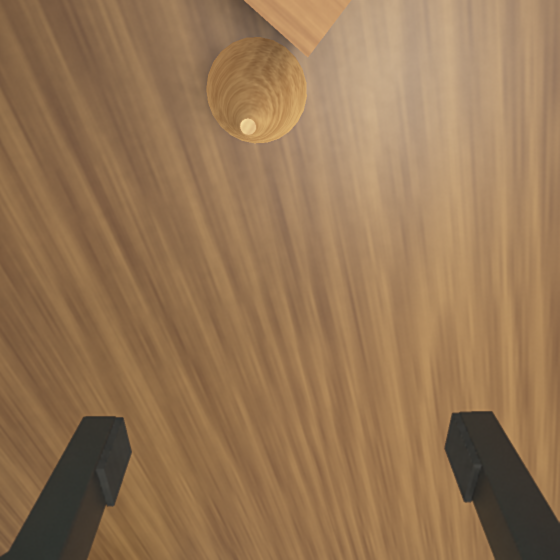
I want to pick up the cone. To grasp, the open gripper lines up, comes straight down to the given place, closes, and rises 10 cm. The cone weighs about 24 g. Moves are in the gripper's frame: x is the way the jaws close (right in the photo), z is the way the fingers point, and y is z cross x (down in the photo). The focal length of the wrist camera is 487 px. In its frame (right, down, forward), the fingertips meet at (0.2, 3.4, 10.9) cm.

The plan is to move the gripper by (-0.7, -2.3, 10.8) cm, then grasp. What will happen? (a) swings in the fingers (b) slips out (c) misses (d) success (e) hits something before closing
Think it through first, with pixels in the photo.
Open fingertips: (174, 178) and (355, 175)
Their height above the table: 4.5 cm
Way in: clear.
Between the pads: nothing. They close 0.9 cm to the side of it.
Answer: c

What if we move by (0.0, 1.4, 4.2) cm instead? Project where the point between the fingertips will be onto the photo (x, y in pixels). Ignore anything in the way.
(286, 361)

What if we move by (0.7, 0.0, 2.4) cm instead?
(312, 361)

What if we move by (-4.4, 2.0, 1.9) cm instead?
(128, 432)

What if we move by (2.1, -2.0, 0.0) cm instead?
(389, 361)
